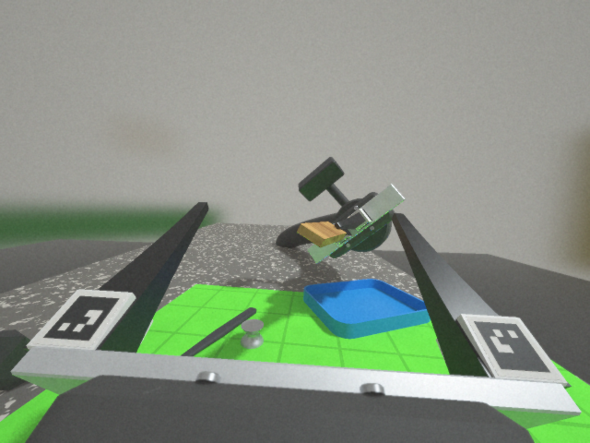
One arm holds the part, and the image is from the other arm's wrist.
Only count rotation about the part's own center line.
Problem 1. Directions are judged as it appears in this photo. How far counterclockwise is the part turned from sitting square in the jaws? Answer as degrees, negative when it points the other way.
+22
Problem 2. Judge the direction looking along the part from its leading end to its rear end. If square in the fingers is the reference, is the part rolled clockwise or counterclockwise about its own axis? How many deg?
22 deg counterclockwise
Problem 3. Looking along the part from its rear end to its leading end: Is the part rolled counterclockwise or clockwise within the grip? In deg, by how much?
22 deg clockwise
